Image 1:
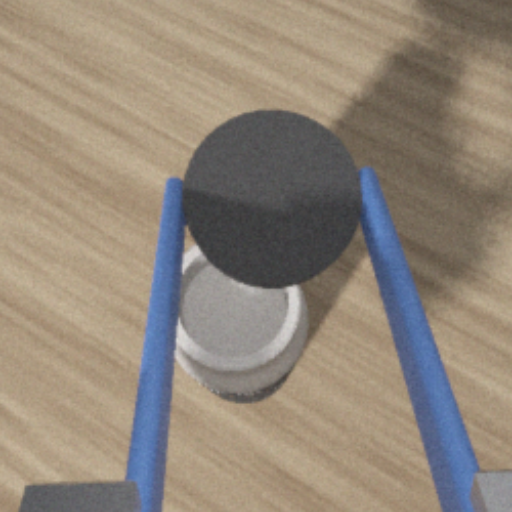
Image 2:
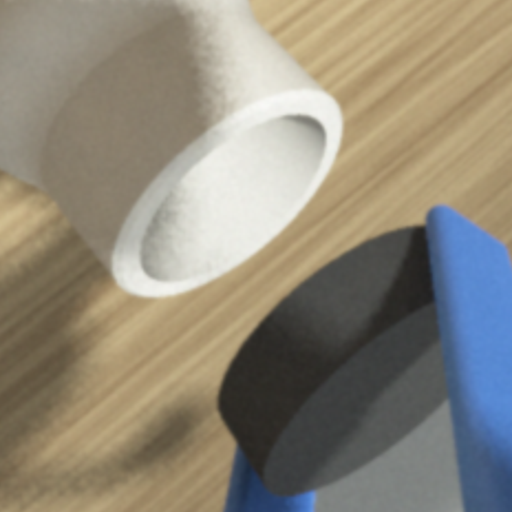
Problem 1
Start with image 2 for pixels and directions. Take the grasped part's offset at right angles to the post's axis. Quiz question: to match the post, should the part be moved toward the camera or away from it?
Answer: Toward it

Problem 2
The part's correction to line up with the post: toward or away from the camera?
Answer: Toward

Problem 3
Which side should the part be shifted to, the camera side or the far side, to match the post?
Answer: The camera side, 22 mm.

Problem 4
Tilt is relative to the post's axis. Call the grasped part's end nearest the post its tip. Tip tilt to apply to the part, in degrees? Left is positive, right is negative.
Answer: +4°

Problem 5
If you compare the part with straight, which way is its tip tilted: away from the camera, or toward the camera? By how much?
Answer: Away from the camera, 7 degrees

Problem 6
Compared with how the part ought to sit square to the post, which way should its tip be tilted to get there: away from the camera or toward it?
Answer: Toward it

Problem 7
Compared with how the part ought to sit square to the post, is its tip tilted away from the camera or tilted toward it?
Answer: Away from the camera
